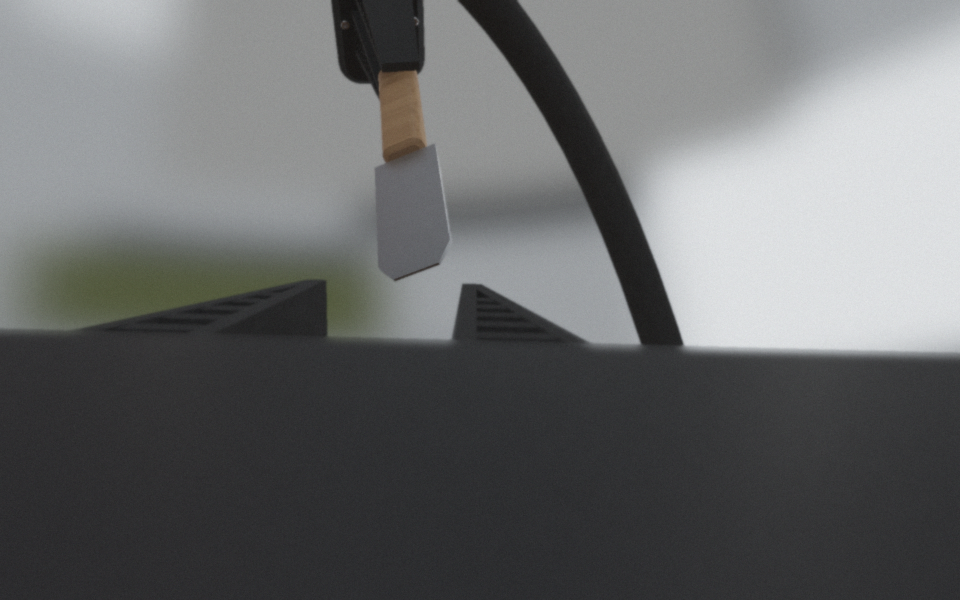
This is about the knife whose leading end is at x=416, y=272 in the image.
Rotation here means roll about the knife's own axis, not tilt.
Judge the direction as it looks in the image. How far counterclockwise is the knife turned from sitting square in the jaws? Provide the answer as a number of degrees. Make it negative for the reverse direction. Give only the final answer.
22

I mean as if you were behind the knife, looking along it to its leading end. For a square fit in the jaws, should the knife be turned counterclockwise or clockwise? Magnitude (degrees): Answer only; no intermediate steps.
22° counterclockwise

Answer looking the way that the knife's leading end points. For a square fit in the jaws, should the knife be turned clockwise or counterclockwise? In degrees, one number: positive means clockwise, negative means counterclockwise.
-22

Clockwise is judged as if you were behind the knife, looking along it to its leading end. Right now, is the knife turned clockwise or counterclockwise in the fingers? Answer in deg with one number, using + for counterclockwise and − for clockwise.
-22
